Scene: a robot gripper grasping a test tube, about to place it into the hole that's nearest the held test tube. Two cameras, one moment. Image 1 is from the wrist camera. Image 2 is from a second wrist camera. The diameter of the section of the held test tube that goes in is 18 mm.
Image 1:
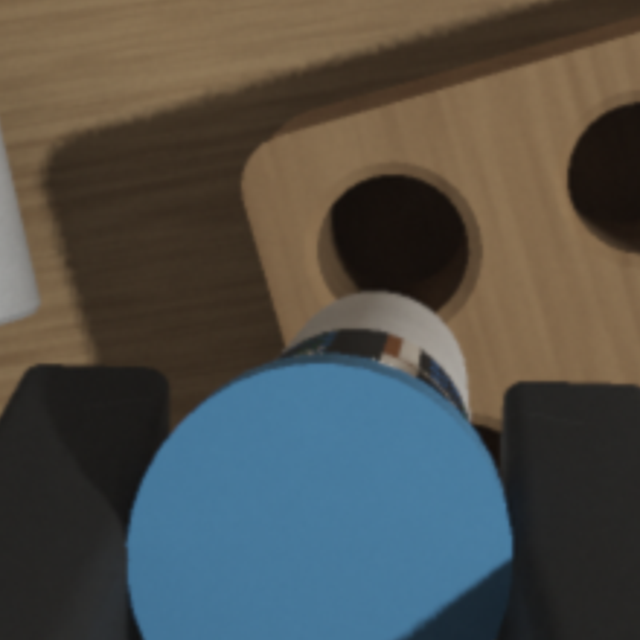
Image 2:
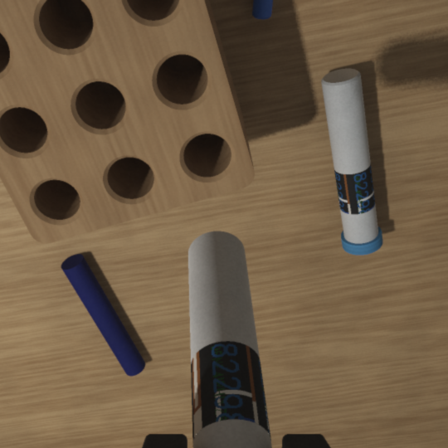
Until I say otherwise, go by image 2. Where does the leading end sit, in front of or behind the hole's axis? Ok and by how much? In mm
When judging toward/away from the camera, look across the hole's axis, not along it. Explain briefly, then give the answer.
Leading end at x=216, y=251, hole at x=207, y=157
Gap along the axis ≈ 77.4 mm
Pushed straight in, it lands at x=207, y=148
Its miss has a component of 8.7 px toward the viewer
Scale that way ≈ 2.17 px/mm
Offset = 8.7 / 2.17 = 4.0 mm
So: In front, 4.0 mm
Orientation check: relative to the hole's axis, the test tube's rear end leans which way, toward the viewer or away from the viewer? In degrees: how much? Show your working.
If it were straight, the test tube would be seen about 34° from end-on
It's seen about 38° from end-on
Its rear end leans 38 - 34 = 4° away from the viewer, so its leading end points toward the viewer
So: Away, 4°
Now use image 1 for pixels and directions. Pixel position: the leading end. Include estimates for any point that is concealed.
x=375, y=382
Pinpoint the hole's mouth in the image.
x=392, y=251
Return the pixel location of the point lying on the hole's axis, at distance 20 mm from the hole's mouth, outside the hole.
x=389, y=270
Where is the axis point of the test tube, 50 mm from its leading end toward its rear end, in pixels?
x=354, y=448
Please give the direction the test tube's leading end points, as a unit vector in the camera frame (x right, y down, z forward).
[0.02, 0.05, 1.00]
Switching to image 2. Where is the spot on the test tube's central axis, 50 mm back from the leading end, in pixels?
x=226, y=371
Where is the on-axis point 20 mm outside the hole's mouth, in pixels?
x=209, y=179
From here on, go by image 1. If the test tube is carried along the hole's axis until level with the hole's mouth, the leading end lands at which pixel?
x=391, y=281
